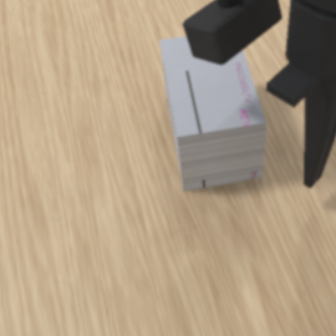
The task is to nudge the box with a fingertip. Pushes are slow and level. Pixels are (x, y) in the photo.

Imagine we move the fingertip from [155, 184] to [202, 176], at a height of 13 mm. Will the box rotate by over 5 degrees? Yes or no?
Yes
